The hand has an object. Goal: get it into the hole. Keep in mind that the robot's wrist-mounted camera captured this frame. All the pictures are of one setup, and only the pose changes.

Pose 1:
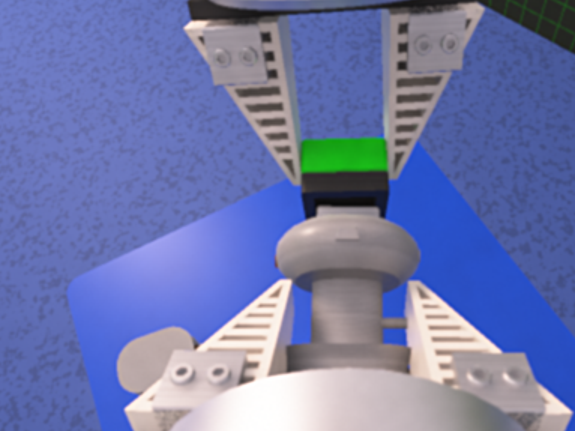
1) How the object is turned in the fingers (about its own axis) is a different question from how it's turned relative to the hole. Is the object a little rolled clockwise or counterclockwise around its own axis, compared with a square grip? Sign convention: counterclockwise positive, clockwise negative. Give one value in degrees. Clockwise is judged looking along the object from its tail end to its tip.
0
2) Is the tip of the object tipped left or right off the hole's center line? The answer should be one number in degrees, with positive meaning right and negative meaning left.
+2
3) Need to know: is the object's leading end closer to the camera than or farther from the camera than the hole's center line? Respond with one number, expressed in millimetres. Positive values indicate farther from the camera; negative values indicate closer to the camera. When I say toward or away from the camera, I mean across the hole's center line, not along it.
-14.8
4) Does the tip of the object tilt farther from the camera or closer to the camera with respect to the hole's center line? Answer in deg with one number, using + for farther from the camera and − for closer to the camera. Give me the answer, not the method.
-1
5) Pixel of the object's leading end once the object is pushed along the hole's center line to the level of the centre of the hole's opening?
(347, 188)
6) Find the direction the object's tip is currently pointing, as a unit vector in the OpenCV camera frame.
[0.01, -0.94, 0.33]
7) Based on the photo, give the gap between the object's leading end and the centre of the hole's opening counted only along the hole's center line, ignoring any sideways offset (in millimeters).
10.9 mm

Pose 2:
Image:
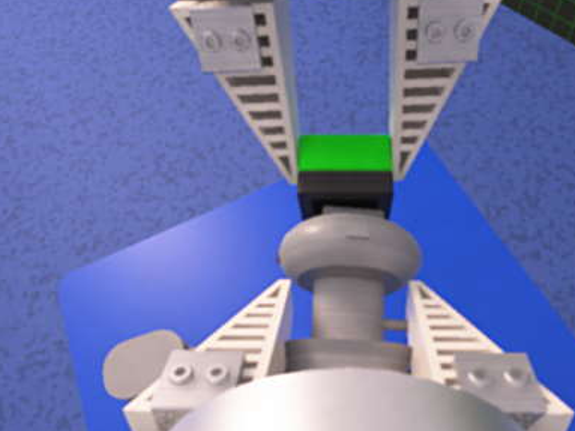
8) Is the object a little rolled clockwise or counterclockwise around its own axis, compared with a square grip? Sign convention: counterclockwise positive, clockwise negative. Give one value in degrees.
-6
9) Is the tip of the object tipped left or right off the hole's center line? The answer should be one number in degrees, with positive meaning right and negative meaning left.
+2
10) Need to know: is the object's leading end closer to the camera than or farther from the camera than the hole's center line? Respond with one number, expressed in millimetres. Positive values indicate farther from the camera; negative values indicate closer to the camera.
-0.8
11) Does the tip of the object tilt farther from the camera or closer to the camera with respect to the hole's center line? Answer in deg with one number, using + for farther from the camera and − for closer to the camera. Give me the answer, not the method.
+2
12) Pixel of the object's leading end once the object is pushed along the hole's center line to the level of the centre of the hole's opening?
(351, 209)
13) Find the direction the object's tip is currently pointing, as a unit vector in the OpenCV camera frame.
[0.03, -0.92, 0.38]
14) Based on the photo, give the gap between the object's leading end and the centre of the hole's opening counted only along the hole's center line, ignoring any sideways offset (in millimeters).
3.5 mm

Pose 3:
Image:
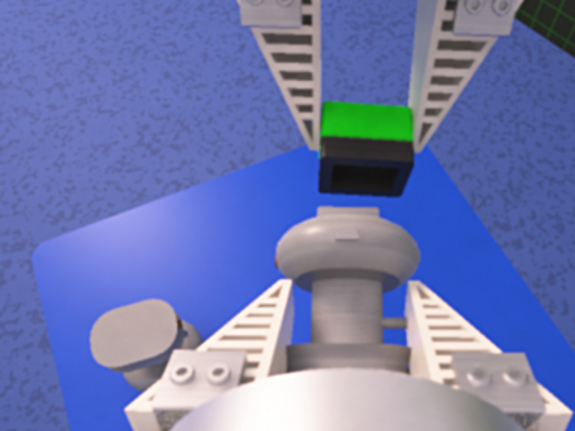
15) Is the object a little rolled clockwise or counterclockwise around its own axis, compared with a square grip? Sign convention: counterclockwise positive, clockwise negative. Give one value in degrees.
0
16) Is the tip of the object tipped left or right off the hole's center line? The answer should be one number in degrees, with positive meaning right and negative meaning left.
0
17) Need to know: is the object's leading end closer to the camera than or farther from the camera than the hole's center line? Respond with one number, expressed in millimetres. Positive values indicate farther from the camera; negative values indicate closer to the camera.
-1.3
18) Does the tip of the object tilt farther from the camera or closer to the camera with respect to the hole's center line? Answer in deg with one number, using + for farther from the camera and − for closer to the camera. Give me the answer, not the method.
0
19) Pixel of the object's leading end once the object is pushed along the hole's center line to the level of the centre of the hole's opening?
(348, 176)
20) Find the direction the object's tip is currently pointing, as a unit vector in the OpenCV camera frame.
[0.01, -0.94, 0.33]
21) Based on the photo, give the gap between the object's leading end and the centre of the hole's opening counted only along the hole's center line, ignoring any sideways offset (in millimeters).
15.8 mm

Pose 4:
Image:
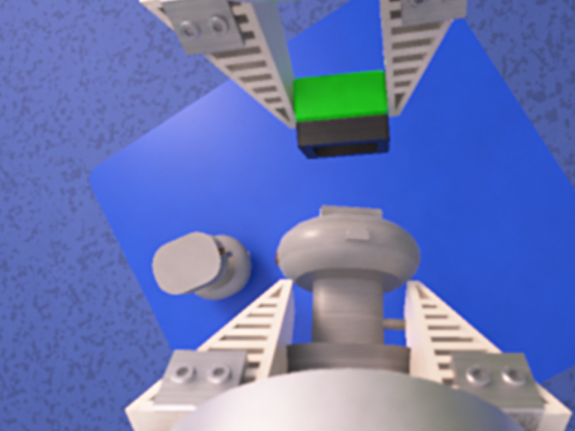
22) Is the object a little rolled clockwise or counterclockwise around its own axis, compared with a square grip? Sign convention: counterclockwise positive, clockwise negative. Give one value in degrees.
-7
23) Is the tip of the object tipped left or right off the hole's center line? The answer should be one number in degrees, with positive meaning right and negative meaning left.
+4
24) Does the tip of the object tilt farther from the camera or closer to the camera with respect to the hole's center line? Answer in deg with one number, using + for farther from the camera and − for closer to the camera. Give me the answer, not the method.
+22
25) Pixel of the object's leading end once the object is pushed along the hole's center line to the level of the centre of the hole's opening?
(344, 142)
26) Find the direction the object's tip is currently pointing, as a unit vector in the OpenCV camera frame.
[0.01, -0.94, 0.33]
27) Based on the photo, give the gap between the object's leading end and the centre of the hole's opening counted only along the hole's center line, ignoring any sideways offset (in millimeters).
25.7 mm

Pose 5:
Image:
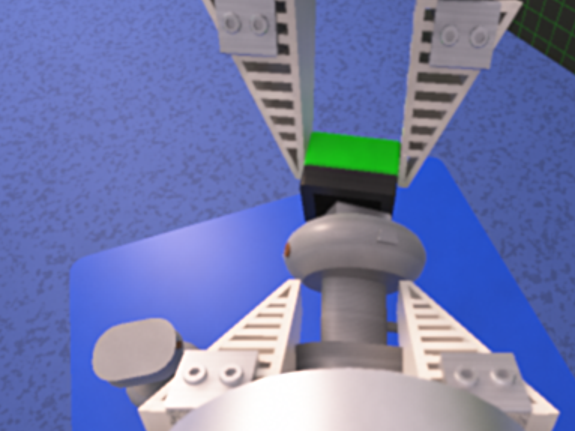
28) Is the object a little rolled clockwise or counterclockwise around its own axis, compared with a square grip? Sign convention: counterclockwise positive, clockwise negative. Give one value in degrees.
-25
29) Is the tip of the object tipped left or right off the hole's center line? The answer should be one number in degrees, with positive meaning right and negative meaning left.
-8
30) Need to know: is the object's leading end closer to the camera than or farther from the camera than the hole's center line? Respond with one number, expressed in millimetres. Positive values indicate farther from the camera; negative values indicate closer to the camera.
-1.5
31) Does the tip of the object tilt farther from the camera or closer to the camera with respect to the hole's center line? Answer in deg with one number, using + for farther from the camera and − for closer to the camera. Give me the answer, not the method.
-4
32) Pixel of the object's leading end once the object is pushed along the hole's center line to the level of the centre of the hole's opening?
(356, 209)
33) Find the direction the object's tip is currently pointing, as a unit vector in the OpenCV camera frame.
[0.01, -0.94, 0.33]
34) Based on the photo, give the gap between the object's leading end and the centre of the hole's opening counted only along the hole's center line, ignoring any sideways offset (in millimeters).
2.6 mm

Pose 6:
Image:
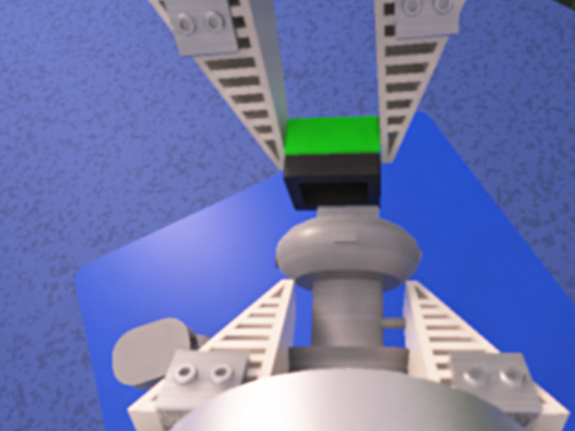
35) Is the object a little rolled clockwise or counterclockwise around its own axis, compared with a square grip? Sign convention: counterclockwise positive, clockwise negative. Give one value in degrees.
+2
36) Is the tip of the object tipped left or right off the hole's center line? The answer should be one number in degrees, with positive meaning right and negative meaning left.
0
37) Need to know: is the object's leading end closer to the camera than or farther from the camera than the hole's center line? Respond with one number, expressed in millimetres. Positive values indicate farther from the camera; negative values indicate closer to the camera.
+0.2
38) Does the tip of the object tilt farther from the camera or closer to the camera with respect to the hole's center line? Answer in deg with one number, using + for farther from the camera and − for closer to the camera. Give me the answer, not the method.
-2
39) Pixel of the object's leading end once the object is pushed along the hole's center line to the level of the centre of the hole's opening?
(348, 194)
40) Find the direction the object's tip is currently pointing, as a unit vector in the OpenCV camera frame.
[0.01, -0.96, 0.29]
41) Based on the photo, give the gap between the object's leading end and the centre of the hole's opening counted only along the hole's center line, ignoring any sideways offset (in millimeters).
7.7 mm
